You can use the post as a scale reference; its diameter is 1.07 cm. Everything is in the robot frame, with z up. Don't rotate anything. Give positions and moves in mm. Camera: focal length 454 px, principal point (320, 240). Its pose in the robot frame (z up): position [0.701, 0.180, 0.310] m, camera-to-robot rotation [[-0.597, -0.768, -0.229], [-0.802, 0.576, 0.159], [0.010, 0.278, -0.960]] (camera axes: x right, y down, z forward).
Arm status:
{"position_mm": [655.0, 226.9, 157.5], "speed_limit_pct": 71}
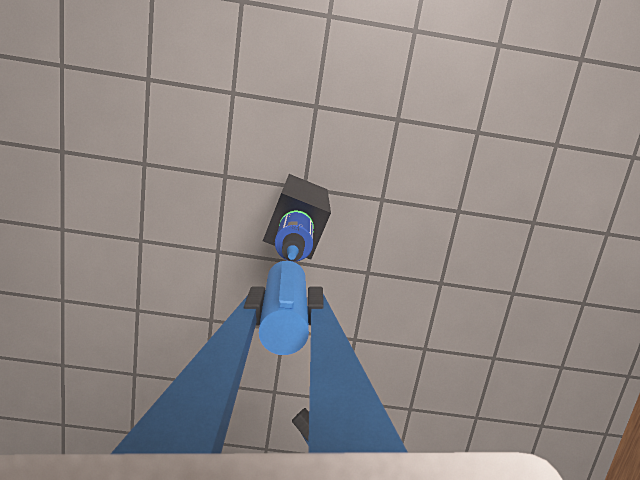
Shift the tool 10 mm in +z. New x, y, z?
[655.0, 226.9, 167.5]
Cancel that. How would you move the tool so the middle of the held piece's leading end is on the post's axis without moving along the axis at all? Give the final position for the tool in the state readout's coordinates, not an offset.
[656.7, 224.1, 157.5]
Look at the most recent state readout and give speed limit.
71%
